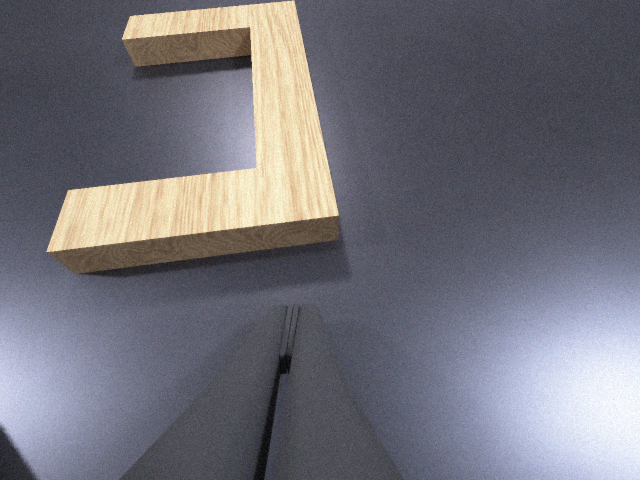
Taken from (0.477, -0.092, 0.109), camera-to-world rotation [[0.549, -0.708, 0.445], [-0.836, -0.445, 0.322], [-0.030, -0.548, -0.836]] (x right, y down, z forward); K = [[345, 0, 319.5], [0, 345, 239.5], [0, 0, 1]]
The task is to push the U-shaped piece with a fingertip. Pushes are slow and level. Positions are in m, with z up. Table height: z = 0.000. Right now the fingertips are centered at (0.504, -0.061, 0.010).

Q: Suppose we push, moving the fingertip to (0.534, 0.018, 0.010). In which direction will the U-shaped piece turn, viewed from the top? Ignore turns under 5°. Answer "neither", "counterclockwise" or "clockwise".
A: clockwise

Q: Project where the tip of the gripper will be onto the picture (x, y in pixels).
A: (182, 155)

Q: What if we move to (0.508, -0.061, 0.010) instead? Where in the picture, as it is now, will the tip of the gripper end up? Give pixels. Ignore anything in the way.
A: (303, 299)

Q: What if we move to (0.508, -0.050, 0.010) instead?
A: (273, 283)
